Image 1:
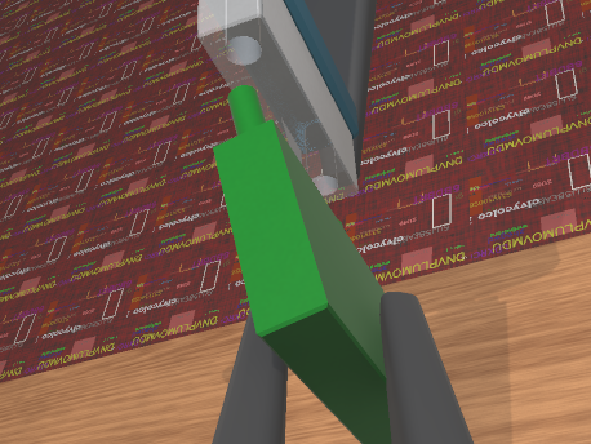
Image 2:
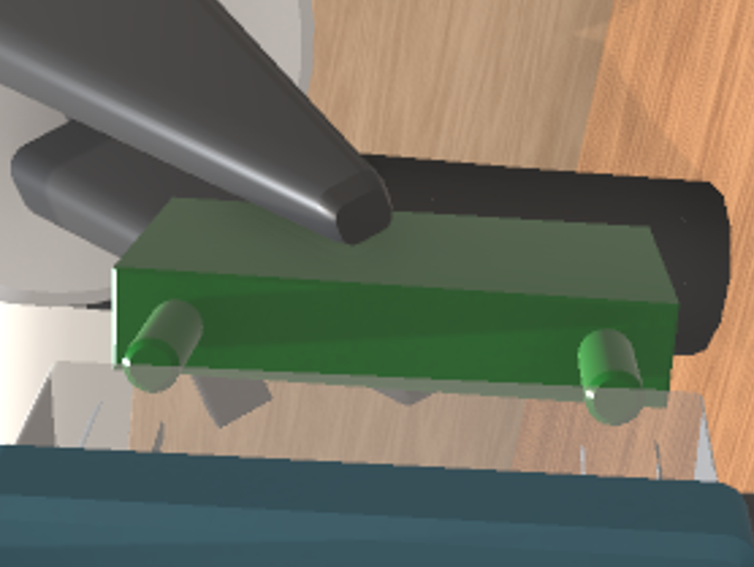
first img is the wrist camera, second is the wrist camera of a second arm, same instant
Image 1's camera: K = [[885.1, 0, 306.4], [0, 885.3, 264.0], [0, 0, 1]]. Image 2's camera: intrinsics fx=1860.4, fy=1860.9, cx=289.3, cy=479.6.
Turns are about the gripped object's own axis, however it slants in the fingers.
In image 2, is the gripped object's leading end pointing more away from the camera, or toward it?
toward

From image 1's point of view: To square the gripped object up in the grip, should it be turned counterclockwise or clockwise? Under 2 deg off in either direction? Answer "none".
clockwise
